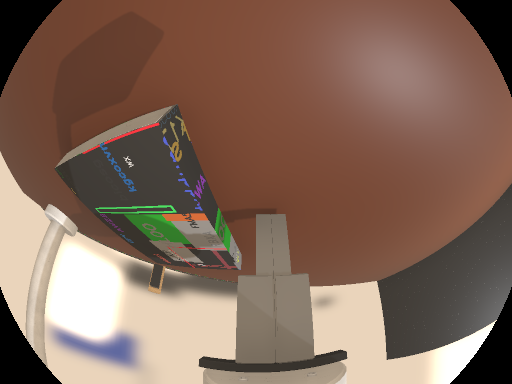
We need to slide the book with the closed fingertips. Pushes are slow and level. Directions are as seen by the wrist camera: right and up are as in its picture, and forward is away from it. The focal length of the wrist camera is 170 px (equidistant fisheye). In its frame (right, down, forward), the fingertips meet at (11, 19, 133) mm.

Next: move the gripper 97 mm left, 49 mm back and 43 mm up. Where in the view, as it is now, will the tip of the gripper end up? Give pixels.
(123, 154)

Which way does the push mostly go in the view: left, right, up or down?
left

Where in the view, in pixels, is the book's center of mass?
(157, 225)

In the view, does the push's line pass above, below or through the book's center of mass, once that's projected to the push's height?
Above it

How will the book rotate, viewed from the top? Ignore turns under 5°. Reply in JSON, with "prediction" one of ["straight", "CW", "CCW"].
{"prediction": "CCW"}

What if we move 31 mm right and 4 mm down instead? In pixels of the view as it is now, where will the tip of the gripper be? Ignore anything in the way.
(308, 221)

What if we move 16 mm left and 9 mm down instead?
(250, 227)

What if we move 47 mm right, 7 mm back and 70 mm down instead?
(321, 291)

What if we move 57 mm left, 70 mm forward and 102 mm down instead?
(222, 282)
